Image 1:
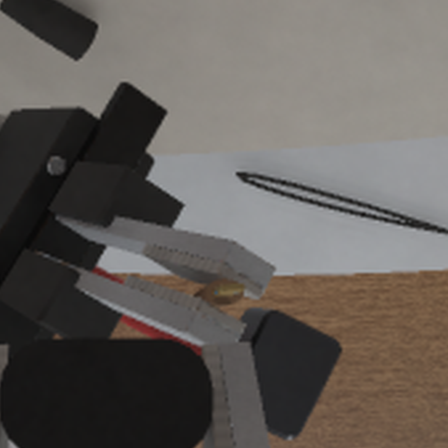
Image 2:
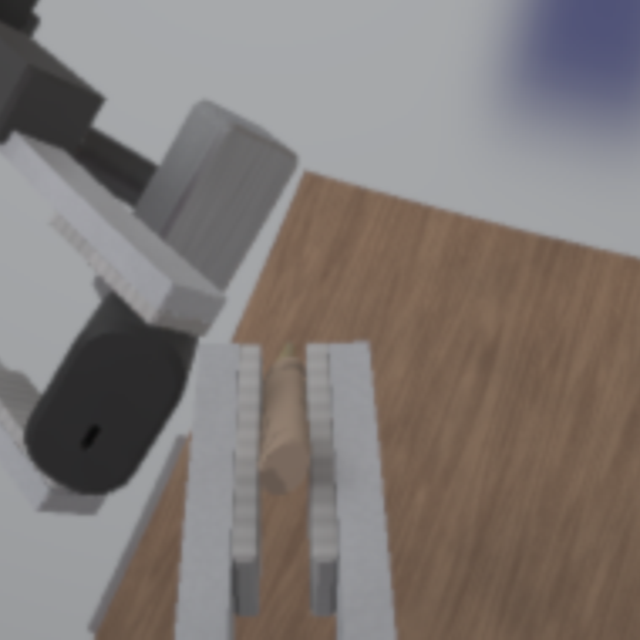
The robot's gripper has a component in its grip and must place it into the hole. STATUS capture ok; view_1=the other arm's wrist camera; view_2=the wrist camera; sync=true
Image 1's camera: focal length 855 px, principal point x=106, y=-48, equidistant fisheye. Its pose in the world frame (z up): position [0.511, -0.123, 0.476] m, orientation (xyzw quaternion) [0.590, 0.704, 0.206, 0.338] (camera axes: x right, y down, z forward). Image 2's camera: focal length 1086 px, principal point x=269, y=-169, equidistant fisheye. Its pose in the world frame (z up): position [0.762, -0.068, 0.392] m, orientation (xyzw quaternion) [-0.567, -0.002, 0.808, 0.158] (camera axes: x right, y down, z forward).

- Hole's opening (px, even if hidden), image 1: x=79, y=389
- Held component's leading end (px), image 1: x=233, y=287
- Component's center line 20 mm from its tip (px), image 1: x=217, y=295
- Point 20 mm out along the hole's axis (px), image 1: x=83, y=384
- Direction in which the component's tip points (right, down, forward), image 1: [0.00, -0.45, -0.89]
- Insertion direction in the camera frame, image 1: [0.00, -0.45, -0.89]
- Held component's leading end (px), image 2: x=284, y=355
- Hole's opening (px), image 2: x=90, y=437
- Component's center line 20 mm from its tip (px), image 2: x=284, y=408
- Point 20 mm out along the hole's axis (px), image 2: x=60, y=498
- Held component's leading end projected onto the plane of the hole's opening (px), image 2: x=284, y=351
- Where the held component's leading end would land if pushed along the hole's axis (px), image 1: x=235, y=286

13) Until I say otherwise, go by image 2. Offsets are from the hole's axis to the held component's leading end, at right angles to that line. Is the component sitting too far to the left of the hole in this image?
No

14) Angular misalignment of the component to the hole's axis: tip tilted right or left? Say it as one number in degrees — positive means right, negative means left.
0.0

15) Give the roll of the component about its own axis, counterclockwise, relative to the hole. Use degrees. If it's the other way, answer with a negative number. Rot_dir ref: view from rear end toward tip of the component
0.7

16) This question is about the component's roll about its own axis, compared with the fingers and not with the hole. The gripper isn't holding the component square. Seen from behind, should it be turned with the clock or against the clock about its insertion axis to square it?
It should be turned against the clock.

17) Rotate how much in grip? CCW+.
+28.8°

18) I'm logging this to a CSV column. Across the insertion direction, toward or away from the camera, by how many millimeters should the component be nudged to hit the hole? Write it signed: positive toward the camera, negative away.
-18.6

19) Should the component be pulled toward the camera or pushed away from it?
pushed
